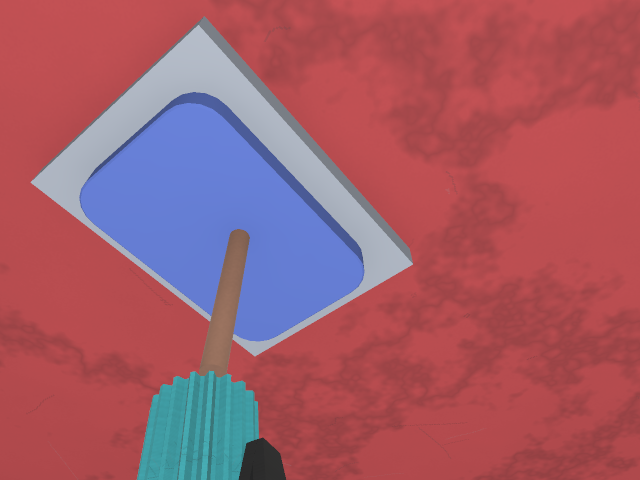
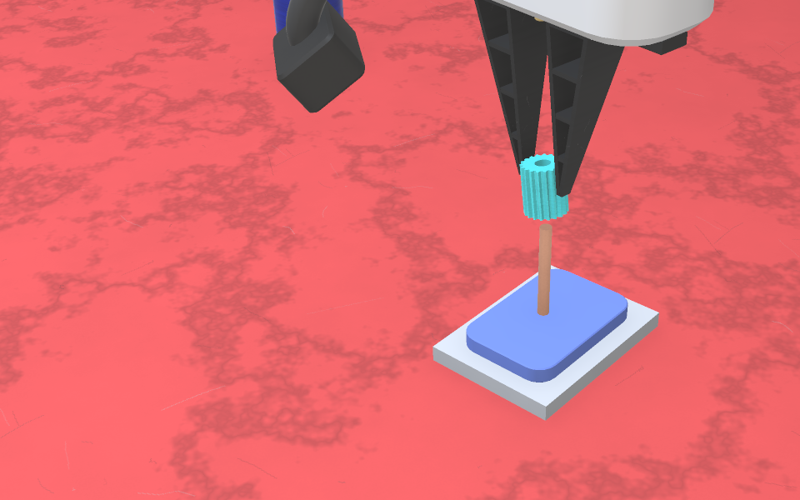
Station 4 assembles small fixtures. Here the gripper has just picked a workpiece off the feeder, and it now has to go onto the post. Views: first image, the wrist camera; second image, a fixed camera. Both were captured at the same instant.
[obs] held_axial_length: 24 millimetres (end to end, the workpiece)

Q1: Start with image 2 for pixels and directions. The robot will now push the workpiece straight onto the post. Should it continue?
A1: No. Tilt the workpiece's back end 6° to the right and 5° toward the viewer, pivoting on its leading end. Then guide it straight on.
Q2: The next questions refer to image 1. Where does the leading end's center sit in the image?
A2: (205, 408)
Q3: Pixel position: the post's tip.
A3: (212, 373)
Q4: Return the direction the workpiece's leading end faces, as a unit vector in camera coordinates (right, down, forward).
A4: [-0.12, -0.53, 0.84]
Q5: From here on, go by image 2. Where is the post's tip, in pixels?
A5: (545, 227)
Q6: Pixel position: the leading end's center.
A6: (546, 210)
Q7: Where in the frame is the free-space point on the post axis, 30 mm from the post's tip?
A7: (547, 170)
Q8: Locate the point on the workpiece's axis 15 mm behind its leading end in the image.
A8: (544, 180)
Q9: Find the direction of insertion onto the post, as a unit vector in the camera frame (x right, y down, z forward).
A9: [0.04, 0.84, 0.54]
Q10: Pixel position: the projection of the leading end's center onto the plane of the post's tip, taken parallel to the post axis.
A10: (545, 227)
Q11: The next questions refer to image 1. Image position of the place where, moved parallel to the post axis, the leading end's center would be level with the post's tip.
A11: (212, 373)
